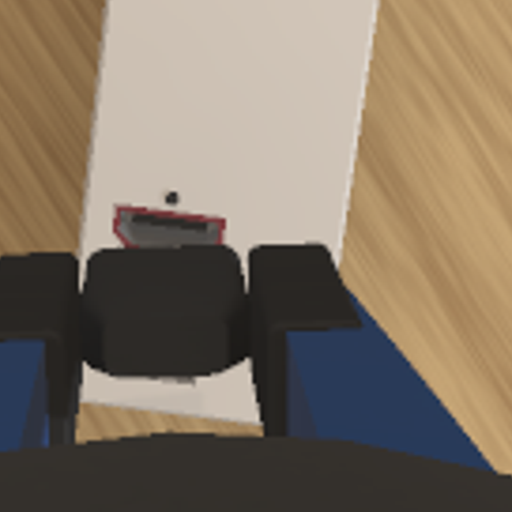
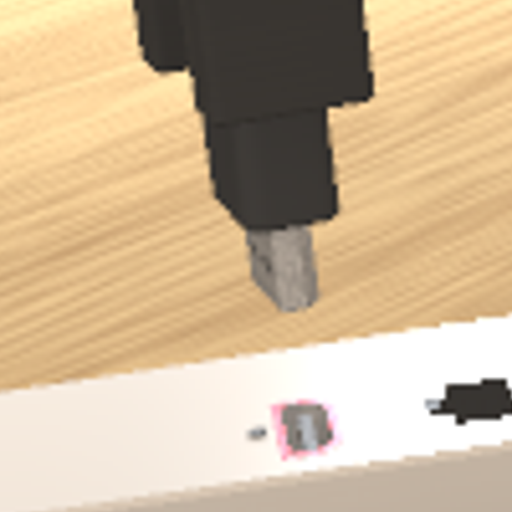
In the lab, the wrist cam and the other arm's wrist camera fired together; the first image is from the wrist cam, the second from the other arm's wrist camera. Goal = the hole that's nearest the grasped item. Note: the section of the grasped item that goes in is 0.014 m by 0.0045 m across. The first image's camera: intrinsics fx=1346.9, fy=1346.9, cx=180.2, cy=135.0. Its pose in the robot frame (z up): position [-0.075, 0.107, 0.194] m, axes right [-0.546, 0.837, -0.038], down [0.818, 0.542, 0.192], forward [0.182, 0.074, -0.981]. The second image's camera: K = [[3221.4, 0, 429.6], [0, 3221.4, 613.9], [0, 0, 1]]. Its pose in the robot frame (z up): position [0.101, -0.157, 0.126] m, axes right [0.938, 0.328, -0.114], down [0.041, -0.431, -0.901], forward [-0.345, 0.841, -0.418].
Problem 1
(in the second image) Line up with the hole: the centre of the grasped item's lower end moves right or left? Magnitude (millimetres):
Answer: 0.0 mm
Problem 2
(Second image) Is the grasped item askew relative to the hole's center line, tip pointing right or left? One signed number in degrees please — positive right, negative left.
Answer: 0
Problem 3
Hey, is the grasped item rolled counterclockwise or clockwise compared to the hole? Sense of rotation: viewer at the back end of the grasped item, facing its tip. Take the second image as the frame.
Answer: Counterclockwise
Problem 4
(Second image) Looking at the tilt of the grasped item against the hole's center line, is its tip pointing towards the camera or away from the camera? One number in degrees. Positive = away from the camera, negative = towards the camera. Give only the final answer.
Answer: -4
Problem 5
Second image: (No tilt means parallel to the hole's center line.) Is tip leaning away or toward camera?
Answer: toward
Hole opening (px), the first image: (168, 233)
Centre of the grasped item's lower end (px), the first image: (163, 261)
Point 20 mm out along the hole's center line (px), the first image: (161, 273)
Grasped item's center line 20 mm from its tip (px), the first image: (164, 310)
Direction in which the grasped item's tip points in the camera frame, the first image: [-0.02, -0.20, 0.98]
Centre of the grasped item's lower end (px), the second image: (288, 294)
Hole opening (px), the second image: (307, 427)
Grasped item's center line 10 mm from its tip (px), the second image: (274, 198)
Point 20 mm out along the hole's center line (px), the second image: (281, 243)
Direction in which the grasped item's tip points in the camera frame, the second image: [0.12, 0.92, 0.36]
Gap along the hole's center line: 14.6 mm
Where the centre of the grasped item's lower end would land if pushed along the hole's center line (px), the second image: (306, 427)
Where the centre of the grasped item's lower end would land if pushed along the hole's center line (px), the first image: (168, 232)
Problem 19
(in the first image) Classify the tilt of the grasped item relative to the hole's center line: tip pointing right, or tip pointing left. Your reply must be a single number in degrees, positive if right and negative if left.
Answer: -4
